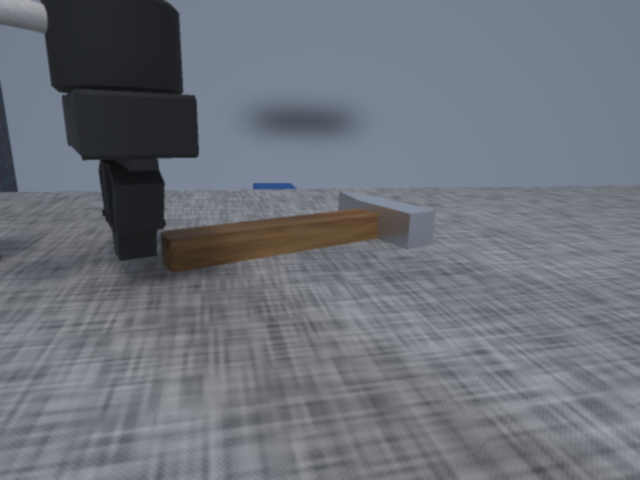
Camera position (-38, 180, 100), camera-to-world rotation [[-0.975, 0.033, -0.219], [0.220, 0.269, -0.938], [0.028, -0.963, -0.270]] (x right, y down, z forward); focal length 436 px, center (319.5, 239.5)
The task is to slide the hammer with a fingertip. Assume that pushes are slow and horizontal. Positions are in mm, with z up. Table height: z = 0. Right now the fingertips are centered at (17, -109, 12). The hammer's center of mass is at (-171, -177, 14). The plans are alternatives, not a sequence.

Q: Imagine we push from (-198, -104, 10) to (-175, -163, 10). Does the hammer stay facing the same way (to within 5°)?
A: Yes

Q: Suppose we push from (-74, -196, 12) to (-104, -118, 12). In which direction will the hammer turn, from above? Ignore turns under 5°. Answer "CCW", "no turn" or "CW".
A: CCW

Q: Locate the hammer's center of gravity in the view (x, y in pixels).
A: (375, 219)

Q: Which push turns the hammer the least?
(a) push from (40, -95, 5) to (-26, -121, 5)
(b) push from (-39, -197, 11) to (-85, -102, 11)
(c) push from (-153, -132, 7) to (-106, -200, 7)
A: (a)
